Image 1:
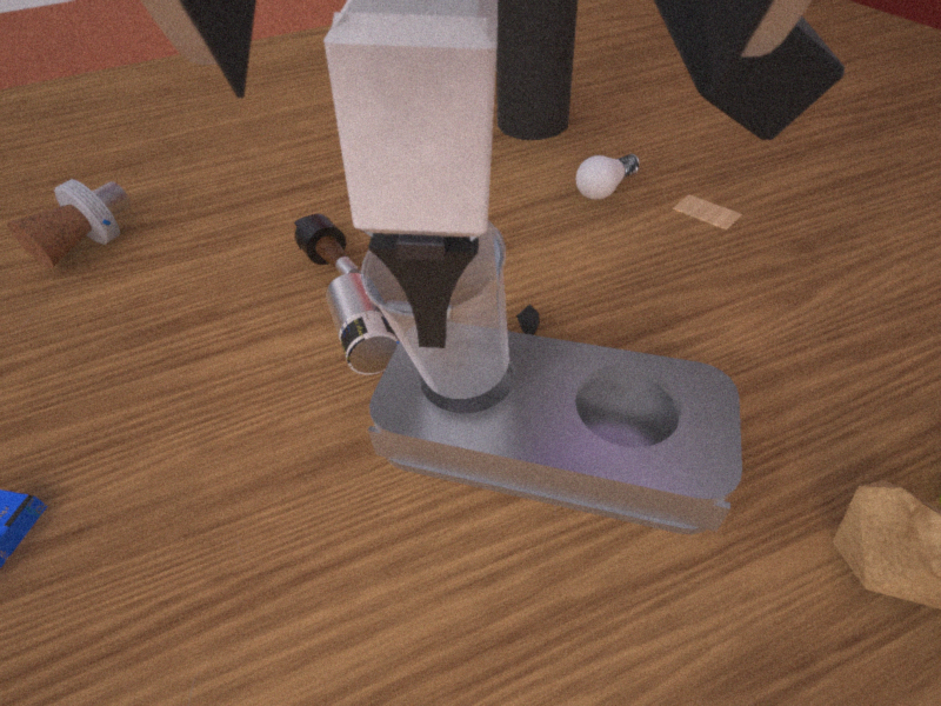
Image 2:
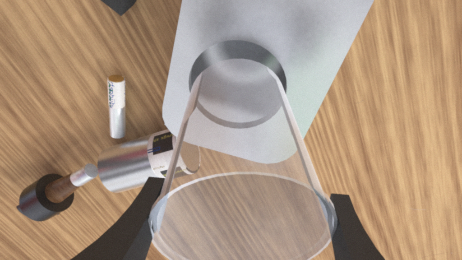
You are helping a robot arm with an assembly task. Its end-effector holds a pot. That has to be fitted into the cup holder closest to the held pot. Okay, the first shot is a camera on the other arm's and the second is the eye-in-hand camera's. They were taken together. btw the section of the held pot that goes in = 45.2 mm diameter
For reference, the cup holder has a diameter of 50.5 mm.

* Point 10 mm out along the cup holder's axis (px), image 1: (465, 361)
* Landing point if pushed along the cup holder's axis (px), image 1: (466, 375)

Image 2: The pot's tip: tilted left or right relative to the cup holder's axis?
Left

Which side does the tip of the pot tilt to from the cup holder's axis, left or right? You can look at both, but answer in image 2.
Left
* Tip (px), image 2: (237, 100)

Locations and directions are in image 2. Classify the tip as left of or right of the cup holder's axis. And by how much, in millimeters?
Right, 1.1 mm
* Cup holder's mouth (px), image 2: (237, 87)
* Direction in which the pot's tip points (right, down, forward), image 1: [0.17, 0.58, 0.79]
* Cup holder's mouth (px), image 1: (466, 374)
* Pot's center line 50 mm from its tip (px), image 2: (240, 180)

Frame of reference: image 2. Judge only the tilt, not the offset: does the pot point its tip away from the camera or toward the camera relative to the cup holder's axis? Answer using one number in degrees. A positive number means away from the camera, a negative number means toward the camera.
-6
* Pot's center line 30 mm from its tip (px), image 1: (452, 323)
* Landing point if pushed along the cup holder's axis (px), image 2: (239, 88)
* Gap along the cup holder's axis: 11.9 mm
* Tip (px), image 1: (464, 360)
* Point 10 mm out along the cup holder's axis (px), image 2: (235, 97)

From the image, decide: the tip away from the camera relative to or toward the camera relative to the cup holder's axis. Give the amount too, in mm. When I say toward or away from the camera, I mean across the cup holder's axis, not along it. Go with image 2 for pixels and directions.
Away, 0.2 mm
